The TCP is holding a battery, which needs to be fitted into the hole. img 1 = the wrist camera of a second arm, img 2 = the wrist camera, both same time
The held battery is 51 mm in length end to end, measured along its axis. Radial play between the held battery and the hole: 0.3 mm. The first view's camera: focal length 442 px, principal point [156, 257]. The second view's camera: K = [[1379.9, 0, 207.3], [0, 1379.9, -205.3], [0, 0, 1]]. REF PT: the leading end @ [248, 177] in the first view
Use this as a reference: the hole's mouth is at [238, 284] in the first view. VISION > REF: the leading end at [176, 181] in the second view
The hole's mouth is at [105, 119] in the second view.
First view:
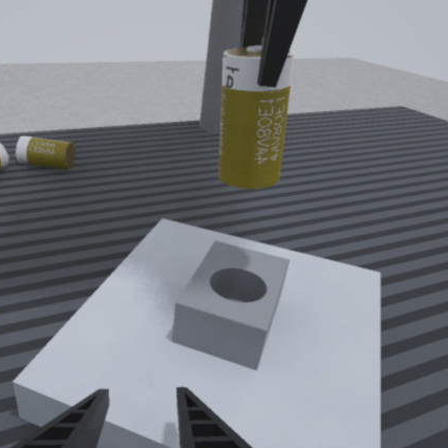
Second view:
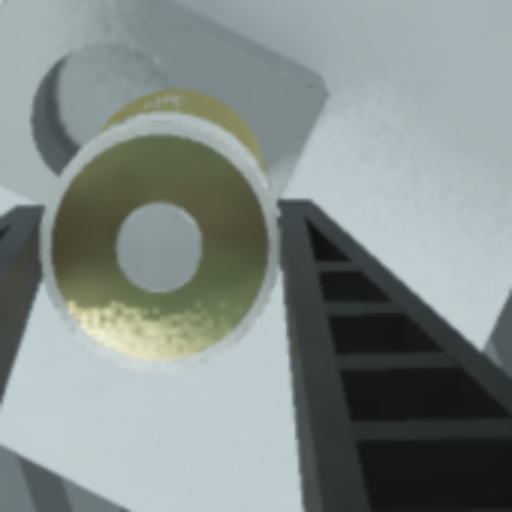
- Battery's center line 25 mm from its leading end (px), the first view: [253, 119]
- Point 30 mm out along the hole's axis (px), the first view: [248, 228]
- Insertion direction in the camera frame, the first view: [-0.05, 0.83, 0.55]
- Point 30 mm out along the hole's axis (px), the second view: [87, 154]
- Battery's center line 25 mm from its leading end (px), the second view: [169, 209]
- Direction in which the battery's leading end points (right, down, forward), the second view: [0.01, 0.14, 0.99]
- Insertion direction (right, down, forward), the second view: [0.02, 0.05, 1.00]
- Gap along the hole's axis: 47.3 mm
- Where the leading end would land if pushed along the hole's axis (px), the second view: [187, 120]
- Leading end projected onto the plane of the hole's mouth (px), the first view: [232, 266]
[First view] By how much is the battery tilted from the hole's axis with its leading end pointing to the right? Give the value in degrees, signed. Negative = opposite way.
5
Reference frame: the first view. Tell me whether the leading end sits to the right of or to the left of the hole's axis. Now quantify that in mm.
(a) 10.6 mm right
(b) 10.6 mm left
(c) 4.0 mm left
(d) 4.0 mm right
c
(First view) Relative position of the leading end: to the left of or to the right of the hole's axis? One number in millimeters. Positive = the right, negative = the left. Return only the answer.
-4.0
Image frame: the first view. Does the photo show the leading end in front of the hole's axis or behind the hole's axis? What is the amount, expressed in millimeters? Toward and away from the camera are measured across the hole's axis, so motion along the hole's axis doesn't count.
14.0 mm behind
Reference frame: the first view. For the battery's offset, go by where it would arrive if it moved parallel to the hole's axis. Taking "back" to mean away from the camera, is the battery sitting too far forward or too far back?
too far back
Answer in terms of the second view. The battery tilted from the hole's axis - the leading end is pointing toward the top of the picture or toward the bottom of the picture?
Down
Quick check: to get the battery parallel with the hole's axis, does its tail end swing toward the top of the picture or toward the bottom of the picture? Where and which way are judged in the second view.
Down
